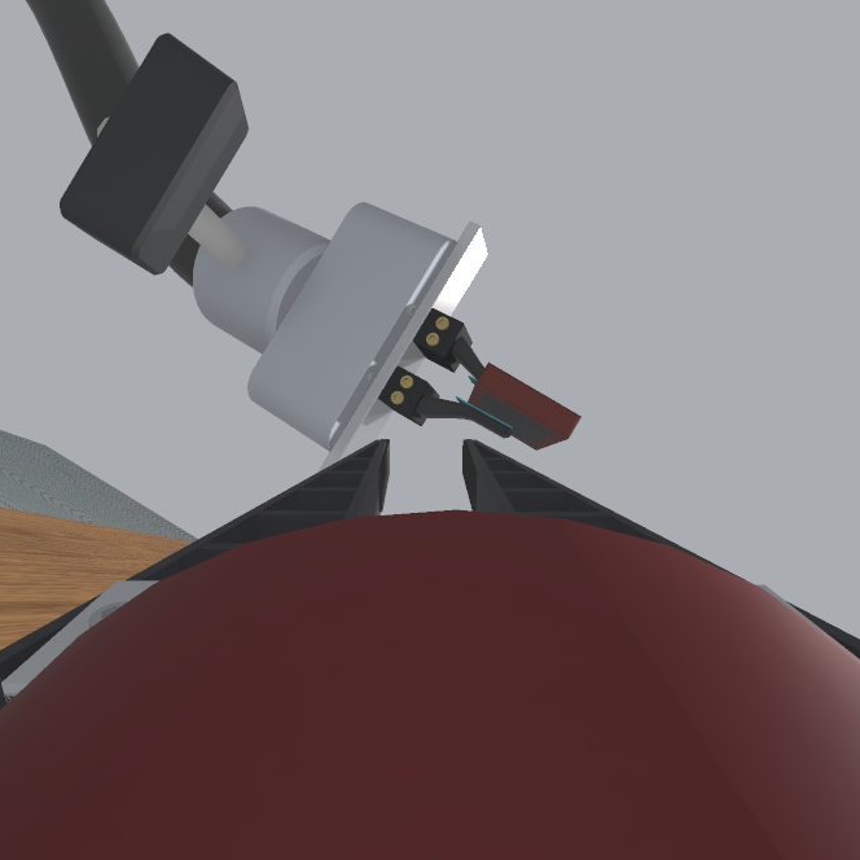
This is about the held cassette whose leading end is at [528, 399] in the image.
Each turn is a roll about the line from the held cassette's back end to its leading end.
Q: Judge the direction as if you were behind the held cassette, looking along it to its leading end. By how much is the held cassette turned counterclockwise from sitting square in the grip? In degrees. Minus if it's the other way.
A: 0.0
